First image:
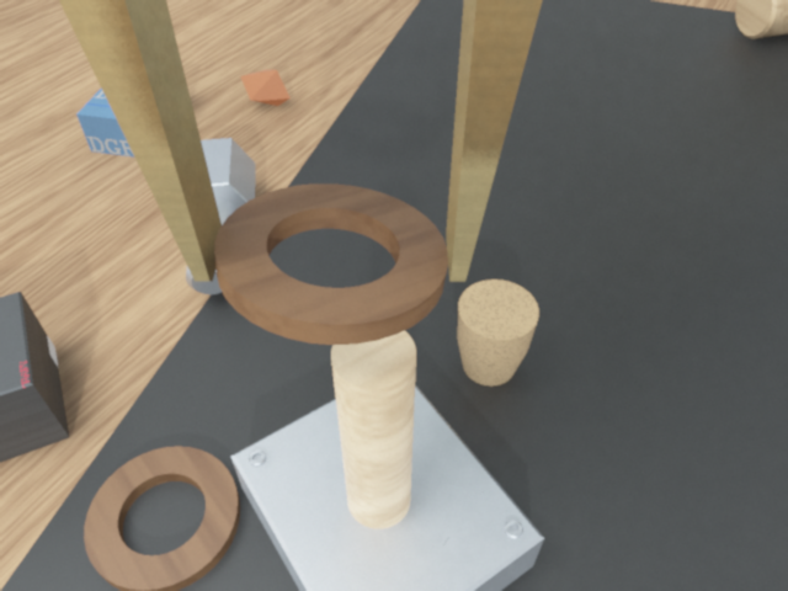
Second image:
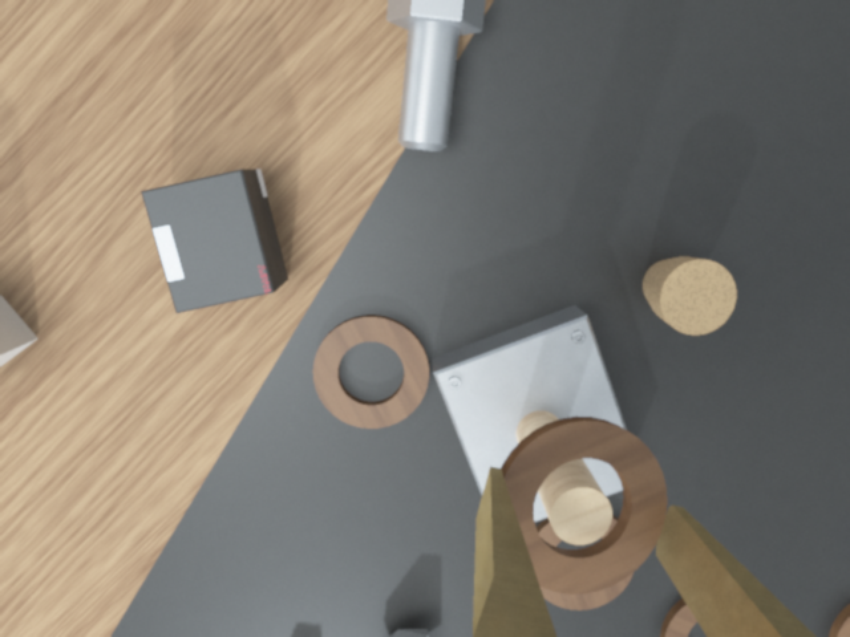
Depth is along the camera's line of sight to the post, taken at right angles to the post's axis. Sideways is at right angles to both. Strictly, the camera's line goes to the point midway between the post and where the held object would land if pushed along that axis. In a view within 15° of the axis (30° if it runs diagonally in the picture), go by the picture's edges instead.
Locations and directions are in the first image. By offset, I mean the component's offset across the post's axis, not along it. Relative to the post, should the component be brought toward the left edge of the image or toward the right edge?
It should be brought toward the right edge.
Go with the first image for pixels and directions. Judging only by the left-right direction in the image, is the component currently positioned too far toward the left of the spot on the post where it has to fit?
Yes
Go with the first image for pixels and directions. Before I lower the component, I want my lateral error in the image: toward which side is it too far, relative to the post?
The left.
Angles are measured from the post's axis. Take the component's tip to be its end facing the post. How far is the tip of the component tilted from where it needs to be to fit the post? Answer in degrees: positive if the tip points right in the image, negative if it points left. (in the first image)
-7°
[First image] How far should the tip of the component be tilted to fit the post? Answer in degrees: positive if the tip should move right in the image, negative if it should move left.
+7°
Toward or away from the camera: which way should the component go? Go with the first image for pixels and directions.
Toward the camera
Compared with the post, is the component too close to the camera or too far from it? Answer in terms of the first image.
Too far
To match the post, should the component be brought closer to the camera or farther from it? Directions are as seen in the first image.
Closer
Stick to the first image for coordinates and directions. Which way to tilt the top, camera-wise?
Toward the camera.
